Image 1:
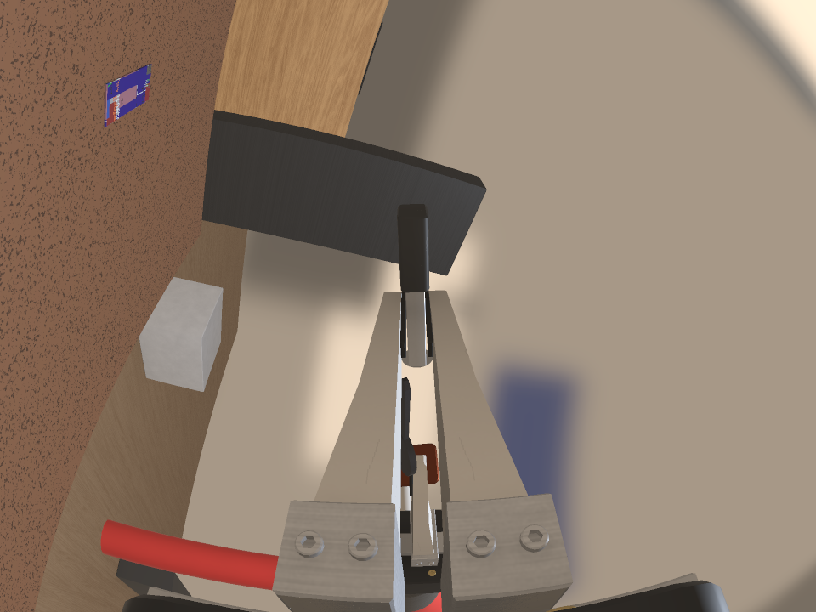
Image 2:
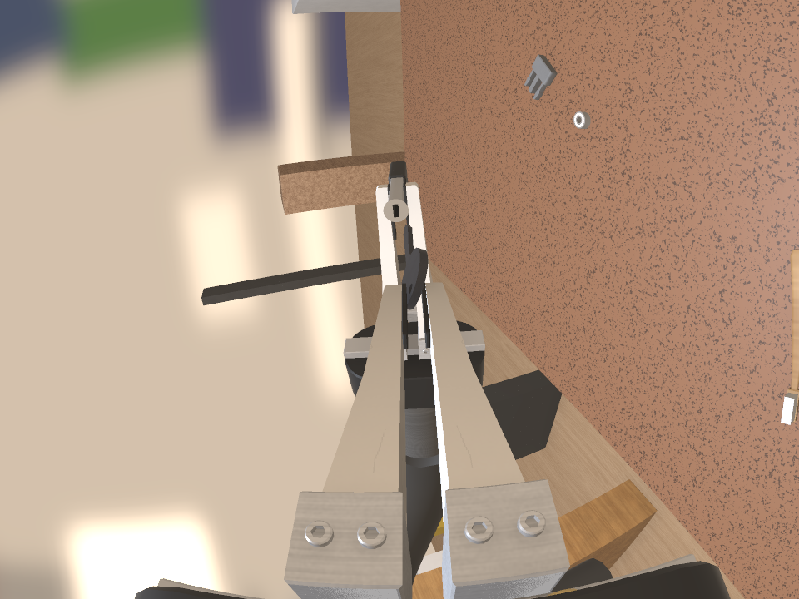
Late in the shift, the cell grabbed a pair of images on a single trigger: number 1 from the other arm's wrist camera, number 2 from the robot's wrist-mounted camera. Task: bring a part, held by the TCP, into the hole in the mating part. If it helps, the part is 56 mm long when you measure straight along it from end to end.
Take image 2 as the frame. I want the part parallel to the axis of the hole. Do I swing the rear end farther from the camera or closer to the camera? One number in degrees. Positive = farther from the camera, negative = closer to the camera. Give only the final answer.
-0.8
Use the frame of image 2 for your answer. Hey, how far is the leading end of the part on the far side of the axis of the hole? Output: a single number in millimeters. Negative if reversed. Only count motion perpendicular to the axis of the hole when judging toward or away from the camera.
5.3
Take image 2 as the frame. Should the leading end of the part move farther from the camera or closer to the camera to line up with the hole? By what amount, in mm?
closer, 5.3 mm
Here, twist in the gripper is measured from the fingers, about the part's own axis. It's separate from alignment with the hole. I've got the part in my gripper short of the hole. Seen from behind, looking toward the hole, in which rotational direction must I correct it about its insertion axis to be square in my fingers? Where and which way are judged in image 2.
Counter-clockwise
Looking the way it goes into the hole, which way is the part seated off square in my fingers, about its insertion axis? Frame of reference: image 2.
Clockwise
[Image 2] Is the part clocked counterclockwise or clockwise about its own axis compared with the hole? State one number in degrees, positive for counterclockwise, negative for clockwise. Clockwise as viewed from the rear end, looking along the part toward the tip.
-23.4
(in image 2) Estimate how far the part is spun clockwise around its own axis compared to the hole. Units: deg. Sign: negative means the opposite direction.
23.4
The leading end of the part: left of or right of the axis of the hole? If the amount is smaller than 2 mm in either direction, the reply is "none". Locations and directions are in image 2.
right
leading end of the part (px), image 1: [405, 379]
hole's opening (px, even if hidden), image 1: [417, 357]
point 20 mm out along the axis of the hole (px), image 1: [418, 394]
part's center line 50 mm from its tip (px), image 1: [403, 459]
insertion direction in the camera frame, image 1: [-0.04, -0.85, -0.52]
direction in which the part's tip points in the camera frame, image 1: [0.02, -0.87, -0.50]
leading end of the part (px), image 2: [407, 226]
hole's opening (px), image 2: [396, 210]
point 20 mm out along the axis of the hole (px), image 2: [394, 229]
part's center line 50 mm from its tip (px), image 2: [414, 288]
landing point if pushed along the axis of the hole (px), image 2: [407, 221]
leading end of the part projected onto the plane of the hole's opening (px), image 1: [404, 367]
